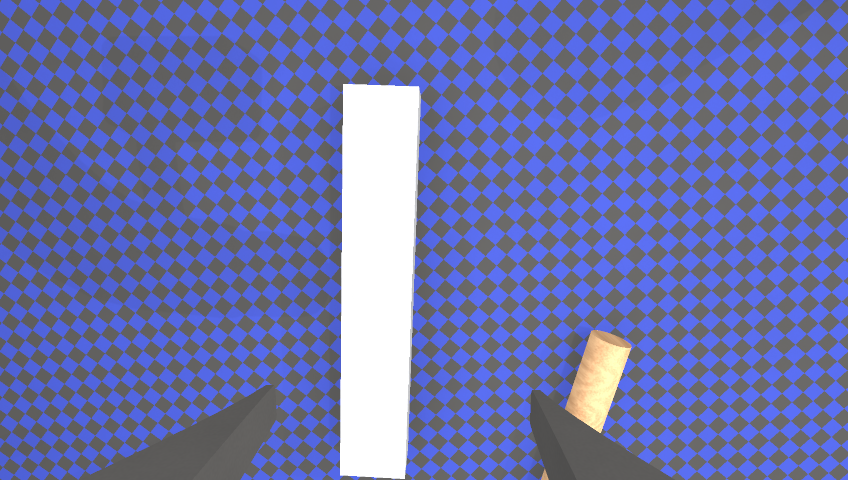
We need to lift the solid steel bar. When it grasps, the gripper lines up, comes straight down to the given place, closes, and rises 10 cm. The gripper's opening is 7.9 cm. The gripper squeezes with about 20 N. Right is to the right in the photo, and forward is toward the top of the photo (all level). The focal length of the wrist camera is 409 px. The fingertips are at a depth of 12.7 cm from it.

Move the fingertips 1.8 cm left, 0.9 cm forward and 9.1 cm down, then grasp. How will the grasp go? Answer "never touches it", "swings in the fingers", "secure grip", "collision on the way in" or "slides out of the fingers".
secure grip

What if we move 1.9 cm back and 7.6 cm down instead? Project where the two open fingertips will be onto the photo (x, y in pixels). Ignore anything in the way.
(336, 352) and (494, 355)

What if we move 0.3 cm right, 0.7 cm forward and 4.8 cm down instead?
(324, 323) and (511, 326)

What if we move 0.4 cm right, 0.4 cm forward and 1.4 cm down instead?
(302, 367) and (533, 371)
